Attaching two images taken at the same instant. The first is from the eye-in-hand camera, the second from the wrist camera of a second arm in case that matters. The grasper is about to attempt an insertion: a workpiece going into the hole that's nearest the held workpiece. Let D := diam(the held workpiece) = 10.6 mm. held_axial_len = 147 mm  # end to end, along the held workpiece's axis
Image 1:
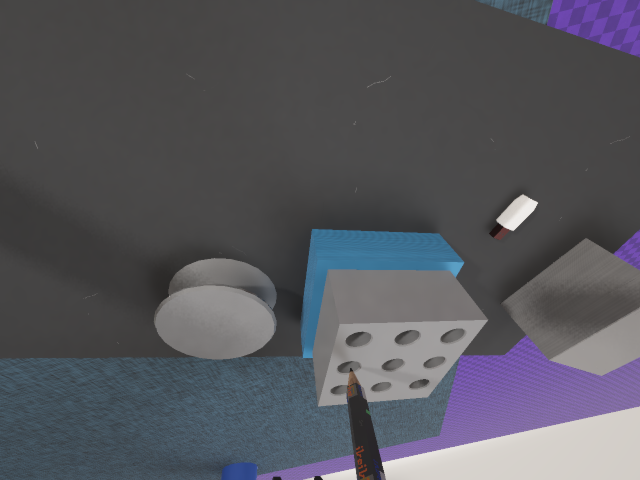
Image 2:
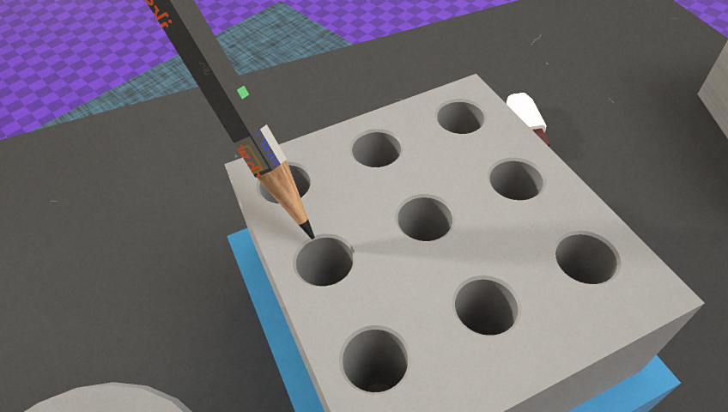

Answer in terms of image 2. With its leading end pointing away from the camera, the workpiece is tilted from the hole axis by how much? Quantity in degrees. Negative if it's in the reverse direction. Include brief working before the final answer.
If it were straight, the workpiece would be seen about 36° from end-on
It's seen about 67° from end-on
Its tail end leans 67 - 36 = 31° away from the camera, so its leading end points towards the camera
So: -31
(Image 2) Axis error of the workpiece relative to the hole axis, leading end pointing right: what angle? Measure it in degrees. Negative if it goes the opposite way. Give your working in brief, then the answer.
Leading end at (313, 238)
50 mm back along its center line: (213, 71)
If it were straight, that would be at (282, 95)
The difference has a component of 70.2 px left
At about 4.63 px/mm, that's 70.2 / 4.63 = 15.2 mm
Its tail end leans asin(15.2 / 50) = 18° that way, so its leading end points right
So: 18
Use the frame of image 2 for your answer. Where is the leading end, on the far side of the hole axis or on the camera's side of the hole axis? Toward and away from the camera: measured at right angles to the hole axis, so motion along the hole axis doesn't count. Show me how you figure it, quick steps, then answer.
Image 2: leading end at (313, 238), hole at (324, 259)
Image 1: leading end at (350, 368), hole at (348, 368)
Let g be the gap along the axis, d the offset away from image 2's camera, and s the offset to the right in image 2
s ≈ -1.8 mm
In image 2 it looks 6.3 mm out along the axis: 0.55 g + 0.83 d + 0.01 s = 6.3
In image 1 it looks 0.5 mm out along the axis: 0.9 g - 0.38 d + 0.22 s = 0.5
Solving: g = 3.3 mm, d = 5.4 mm
So: Far side
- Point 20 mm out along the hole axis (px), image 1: (356, 400)
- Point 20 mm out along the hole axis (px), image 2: (315, 214)
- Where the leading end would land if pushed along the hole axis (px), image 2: (314, 245)
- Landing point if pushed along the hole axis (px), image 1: (349, 363)
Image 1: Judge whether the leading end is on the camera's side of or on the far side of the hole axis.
Camera's side
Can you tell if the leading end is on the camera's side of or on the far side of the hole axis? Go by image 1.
Camera's side
